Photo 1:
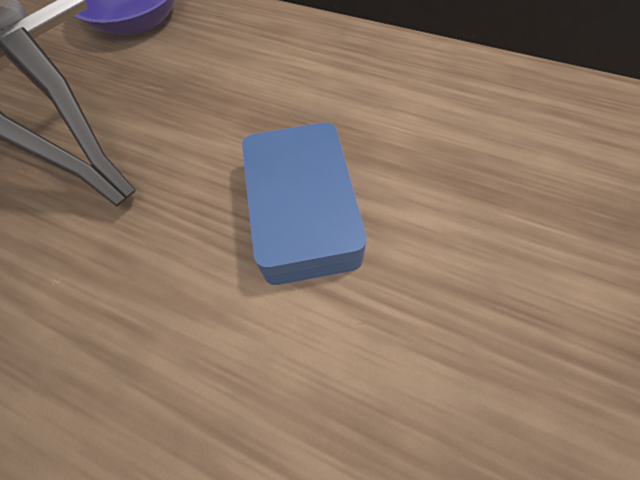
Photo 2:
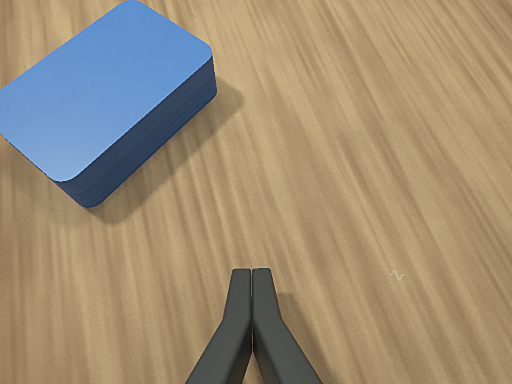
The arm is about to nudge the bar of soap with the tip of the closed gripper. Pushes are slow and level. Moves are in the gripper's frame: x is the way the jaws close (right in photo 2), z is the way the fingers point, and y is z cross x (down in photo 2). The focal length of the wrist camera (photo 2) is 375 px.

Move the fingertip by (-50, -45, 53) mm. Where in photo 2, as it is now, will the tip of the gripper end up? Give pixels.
(130, 123)

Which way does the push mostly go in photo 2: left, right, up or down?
up

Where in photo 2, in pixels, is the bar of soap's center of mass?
(111, 98)

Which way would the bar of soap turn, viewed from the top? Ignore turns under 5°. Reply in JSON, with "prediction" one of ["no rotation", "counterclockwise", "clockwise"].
{"prediction": "no rotation"}

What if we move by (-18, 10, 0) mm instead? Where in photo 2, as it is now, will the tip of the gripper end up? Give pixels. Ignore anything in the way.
(201, 309)
